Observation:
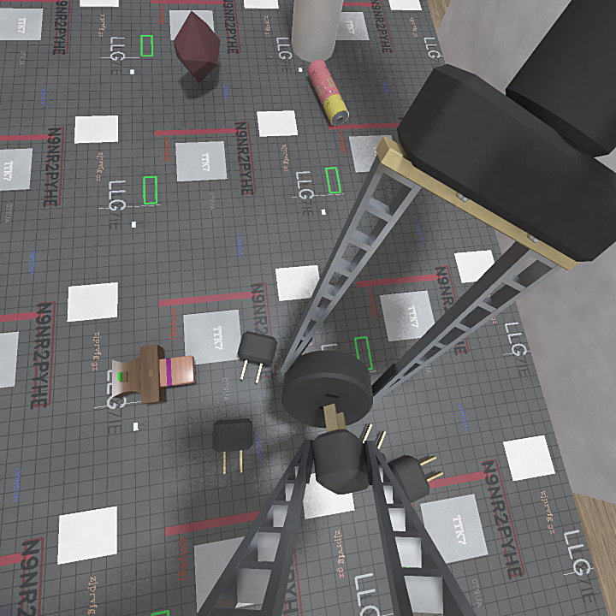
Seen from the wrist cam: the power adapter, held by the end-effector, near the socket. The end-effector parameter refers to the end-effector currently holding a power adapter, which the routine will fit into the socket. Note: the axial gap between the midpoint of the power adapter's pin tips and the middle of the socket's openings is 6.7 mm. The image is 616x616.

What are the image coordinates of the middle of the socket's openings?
[328, 402]

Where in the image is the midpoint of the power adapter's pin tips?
[333, 409]

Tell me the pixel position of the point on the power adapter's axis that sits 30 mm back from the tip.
[342, 466]

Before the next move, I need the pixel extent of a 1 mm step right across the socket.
1.8

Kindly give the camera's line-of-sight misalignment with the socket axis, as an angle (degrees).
55.0 degrees

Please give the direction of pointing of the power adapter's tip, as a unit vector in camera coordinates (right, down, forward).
[-0.10, -0.75, 0.66]

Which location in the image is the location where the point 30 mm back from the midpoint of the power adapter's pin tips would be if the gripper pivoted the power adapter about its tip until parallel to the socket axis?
[333, 462]

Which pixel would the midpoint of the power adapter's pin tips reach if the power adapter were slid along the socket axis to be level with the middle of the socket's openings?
[333, 399]

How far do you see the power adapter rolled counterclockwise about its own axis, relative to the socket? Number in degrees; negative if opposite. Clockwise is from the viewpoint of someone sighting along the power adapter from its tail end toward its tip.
40.9

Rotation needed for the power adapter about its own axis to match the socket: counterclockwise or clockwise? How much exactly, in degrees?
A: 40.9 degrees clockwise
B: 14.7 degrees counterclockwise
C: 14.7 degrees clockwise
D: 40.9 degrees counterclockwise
A

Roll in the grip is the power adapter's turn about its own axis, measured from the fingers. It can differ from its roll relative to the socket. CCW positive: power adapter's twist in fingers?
+20.3°

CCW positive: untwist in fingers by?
-20.3°

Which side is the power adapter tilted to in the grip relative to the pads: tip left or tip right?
left

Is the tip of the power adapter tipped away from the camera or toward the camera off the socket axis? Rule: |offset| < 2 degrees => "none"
toward

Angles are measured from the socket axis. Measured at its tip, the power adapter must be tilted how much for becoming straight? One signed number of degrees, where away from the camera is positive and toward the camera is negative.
+8.8°

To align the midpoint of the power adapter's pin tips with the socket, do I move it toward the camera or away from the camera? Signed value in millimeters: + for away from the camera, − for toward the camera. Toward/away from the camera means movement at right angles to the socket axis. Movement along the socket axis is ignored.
3.3

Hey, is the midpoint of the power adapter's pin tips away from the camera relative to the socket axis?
no

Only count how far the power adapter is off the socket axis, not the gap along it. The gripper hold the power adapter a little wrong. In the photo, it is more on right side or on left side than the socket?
Right side

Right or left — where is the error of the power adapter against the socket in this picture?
Right

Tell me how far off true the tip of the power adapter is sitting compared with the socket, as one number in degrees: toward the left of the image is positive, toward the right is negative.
8.3°

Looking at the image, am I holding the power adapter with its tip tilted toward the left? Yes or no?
Yes
